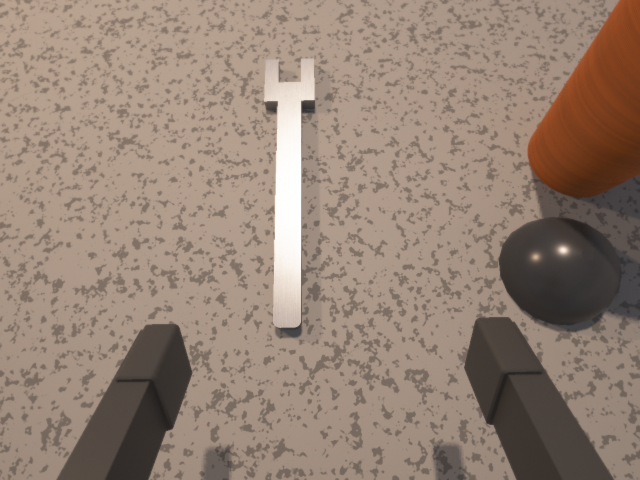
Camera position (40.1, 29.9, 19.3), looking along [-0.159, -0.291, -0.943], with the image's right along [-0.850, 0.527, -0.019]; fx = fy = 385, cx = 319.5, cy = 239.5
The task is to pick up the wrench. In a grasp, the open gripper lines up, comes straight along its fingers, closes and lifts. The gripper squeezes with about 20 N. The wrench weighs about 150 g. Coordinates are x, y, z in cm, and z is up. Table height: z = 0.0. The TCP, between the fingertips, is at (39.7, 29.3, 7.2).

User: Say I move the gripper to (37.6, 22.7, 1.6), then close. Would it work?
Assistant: No.

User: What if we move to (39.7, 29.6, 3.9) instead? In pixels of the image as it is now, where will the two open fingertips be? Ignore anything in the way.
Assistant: (221, 364) and (444, 359)

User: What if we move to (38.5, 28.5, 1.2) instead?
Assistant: (247, 329) and (432, 325)

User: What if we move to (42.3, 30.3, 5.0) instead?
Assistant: (152, 424) and (404, 420)

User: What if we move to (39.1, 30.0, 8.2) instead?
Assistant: (205, 361) and (515, 355)
